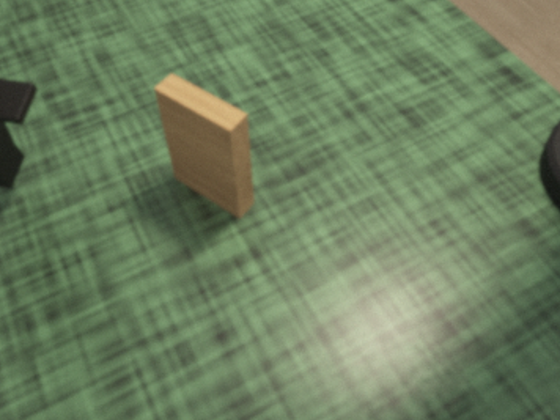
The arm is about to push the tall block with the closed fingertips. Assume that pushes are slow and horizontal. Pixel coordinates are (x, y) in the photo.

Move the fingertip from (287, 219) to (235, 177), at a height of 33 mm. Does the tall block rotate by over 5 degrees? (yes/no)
no
